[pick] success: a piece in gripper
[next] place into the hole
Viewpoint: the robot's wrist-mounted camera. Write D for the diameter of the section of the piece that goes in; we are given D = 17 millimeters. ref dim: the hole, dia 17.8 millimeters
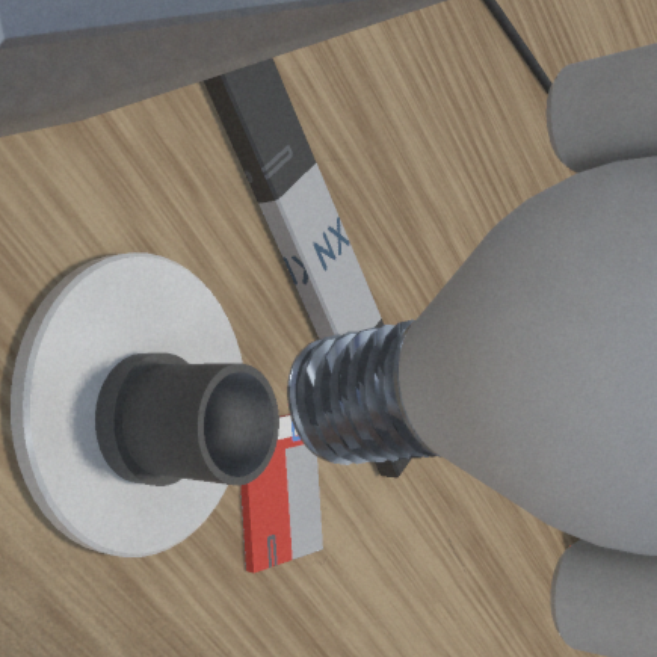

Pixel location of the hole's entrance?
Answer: (239, 424)
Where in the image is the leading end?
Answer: (327, 401)
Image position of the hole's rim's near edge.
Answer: (203, 422)
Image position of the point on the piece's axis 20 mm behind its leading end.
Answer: (469, 381)
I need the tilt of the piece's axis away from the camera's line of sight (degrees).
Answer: 51
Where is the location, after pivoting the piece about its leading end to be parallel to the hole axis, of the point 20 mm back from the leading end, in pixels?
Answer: (477, 406)
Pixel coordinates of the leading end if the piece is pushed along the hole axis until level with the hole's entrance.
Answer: (164, 395)
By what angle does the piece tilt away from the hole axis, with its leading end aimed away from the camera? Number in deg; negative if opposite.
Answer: 4
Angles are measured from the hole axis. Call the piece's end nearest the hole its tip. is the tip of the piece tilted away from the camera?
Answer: yes
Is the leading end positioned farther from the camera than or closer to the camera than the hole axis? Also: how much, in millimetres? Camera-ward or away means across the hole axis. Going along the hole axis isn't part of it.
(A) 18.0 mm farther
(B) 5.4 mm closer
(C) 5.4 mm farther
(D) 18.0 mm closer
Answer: D
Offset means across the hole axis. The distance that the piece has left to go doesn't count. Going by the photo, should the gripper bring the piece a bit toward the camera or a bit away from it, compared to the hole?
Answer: A bit away from the camera, 18.0 mm.
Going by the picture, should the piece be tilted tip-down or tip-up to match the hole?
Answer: tip-up
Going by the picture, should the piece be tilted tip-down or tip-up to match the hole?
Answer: tip-up
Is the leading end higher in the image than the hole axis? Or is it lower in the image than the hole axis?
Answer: higher
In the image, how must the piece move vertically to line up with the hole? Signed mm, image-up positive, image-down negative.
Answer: -4.1 mm
